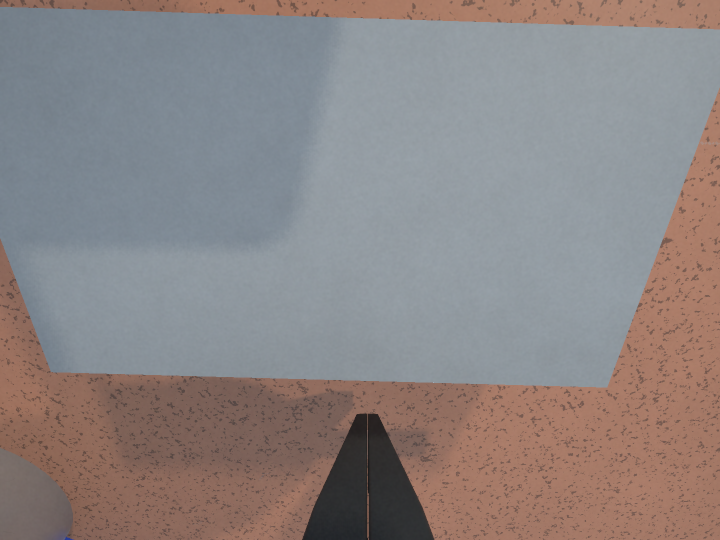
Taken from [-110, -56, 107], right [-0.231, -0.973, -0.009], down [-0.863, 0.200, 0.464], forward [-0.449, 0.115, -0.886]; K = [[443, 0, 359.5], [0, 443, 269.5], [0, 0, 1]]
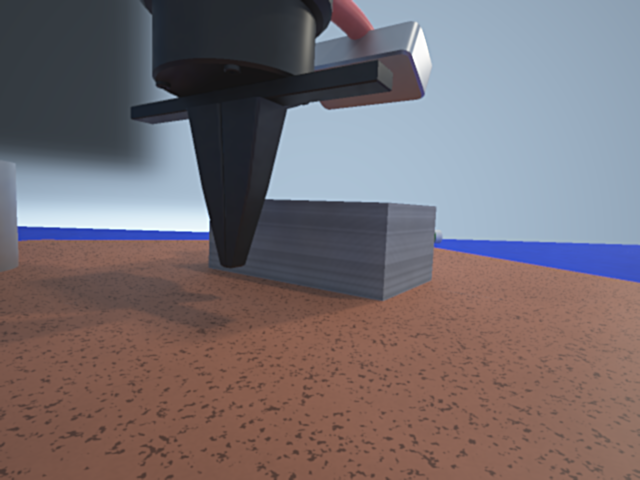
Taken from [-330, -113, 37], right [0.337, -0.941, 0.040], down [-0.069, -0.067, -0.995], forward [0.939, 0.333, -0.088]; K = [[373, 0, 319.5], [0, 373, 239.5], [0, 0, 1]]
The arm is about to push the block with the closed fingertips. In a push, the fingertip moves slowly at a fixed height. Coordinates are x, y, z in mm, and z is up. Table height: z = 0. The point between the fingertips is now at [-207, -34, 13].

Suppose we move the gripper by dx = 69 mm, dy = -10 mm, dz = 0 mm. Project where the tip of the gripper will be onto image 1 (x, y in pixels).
[341, 189]

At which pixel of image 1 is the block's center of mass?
[336, 195]

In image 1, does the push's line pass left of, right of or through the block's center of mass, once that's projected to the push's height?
Through it

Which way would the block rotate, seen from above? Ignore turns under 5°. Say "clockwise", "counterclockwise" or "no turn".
no turn
